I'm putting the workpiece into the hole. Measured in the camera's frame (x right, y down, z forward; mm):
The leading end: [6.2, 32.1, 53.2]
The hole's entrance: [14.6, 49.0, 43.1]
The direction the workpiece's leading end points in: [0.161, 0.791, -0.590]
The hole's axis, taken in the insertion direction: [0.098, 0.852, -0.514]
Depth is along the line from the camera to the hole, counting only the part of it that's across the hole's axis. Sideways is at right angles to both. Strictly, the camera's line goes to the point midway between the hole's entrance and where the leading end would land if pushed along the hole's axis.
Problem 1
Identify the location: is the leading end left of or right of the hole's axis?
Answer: Left
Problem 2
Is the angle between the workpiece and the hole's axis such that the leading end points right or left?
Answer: Right
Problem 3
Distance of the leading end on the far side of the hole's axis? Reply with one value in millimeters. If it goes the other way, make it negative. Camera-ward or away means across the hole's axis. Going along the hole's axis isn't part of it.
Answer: -1
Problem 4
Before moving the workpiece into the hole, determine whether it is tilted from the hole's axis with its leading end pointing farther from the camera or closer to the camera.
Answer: Closer
